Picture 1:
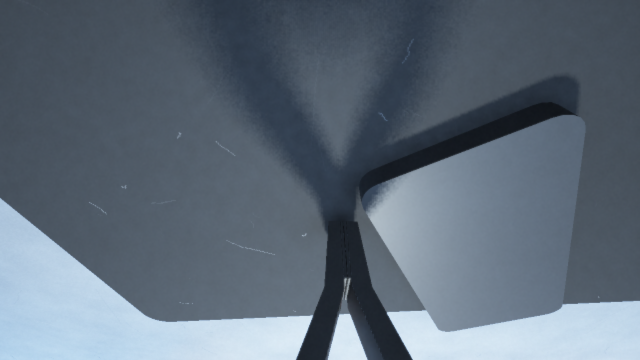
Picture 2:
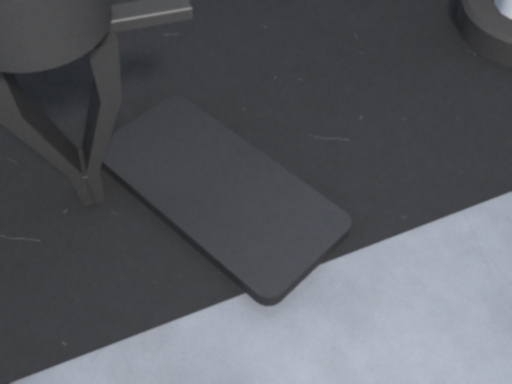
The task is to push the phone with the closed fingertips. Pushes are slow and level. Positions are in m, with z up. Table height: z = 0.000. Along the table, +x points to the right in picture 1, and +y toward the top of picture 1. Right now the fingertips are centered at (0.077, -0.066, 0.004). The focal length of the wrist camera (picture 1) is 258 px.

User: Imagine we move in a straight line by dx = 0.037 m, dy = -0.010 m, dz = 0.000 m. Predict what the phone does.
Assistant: It slides, and turns clockwise by about 15° (seen from above).

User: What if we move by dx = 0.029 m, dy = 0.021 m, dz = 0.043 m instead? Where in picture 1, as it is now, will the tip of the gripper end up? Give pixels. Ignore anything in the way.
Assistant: (480, 323)

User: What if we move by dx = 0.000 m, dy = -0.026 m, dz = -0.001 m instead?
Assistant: (338, 267)

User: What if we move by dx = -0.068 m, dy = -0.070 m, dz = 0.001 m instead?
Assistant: (220, 311)

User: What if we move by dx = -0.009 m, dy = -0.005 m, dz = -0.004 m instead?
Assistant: (319, 233)
